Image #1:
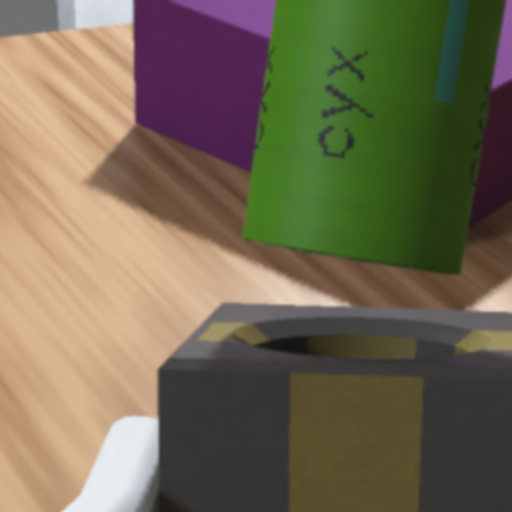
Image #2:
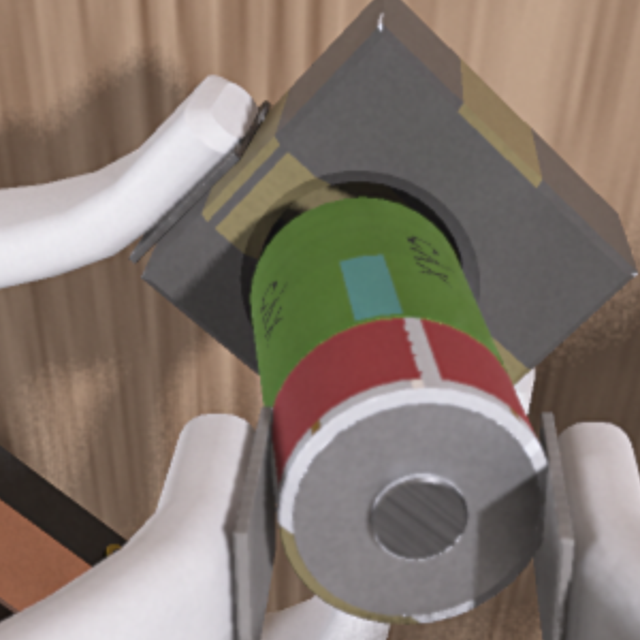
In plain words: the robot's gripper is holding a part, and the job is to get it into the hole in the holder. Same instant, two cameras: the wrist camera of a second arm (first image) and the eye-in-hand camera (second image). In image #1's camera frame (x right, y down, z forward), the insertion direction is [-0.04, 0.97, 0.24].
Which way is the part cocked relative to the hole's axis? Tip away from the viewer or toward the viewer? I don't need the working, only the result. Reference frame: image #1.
Toward
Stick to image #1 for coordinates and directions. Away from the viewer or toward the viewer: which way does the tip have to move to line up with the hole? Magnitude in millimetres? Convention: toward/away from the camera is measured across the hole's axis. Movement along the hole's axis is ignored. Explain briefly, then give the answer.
Image #1: tip at (351, 258), hole at (362, 335)
Image #2: tip at (357, 297), hole at (360, 286)
Let g be the gap along the axis, d the offset away from image #1's camera, and s the offset to the right in image #1
s ≈ -1.4 mm
In image #1 it looks 9.1 mm out along the axis: 0.99 g + 0.16 d = 9.1
In image #2 it looks 1.4 mm out along the axis: 0.38 g - 0.75 d + 0.55 s = 1.4
Solving: g = 8.9 mm, d = 1.6 mm
Answer: Toward, 1.6 mm
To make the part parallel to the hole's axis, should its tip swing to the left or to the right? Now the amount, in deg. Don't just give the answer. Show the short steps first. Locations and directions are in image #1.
Tip at (351, 258)
20 mm back along its center line: (378, 86)
If it were straight, that would be at (355, 82)
The difference has a component of 23.0 px to the right
At about 8.71 px/mm, that's 23.0 / 8.71 = 2.6 mm
Its rear end leans asin(2.6 / 20) = 7° that way, so its tip points to the left
Answer: Right, 7°
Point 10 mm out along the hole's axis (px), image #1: (364, 251)
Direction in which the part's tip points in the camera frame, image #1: [-0.16, 0.97, 0.15]
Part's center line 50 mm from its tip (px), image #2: (418, 513)
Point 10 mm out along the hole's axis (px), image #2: (357, 317)
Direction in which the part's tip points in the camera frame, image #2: [-0.18, -0.48, 0.86]
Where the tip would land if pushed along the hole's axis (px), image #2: (360, 270)
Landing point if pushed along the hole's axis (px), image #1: (350, 333)
